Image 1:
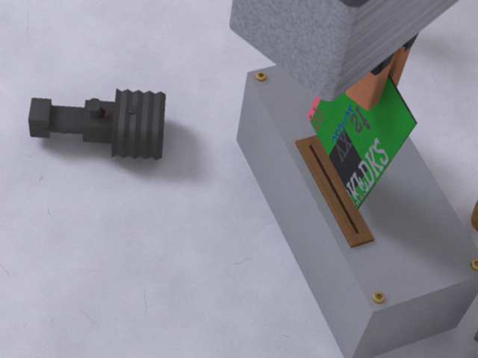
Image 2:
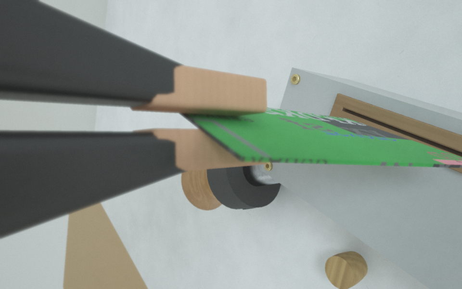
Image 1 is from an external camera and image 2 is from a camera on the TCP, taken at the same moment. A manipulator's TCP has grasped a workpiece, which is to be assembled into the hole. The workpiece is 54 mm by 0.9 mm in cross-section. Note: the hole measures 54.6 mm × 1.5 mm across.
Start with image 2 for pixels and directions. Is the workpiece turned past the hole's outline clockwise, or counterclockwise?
counterclockwise

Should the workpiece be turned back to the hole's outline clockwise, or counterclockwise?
clockwise

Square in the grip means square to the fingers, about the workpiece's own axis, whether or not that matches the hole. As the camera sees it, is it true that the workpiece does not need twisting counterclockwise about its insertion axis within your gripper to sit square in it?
No

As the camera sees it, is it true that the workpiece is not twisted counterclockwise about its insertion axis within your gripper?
Yes

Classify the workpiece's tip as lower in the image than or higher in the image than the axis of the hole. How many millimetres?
lower, 3 mm

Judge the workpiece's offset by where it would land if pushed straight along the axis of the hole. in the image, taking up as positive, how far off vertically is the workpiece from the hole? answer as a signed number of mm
-3 mm

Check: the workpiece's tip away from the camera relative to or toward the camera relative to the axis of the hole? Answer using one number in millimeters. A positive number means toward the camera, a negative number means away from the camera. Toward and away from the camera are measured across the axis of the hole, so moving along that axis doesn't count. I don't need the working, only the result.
7

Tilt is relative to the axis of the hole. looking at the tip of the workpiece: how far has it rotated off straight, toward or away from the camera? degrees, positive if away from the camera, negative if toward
-9°

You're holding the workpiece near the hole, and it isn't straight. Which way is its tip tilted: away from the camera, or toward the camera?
toward

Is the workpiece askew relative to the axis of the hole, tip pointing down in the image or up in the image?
down
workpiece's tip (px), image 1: (332,161)
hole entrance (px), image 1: (333,188)
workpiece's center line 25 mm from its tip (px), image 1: (345,137)
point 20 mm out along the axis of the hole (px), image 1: (341,164)
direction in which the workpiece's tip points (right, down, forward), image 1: [-0.17, 0.43, 0.89]
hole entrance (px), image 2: (397,130)
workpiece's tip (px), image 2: (403,138)
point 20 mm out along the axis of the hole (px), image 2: (373,129)
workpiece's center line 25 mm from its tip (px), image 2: (358,134)
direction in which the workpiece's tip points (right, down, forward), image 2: [0.87, 0.05, 0.50]
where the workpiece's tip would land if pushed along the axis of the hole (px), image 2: (416,138)
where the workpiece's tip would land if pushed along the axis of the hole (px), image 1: (327,175)

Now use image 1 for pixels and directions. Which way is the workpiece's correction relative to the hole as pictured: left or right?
Right

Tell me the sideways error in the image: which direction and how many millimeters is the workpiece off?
Left, 5 mm

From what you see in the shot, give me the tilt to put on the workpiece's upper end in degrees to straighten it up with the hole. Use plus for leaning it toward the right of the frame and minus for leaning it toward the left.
-6°

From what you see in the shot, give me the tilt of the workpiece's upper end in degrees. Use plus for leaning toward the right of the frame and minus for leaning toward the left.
6°
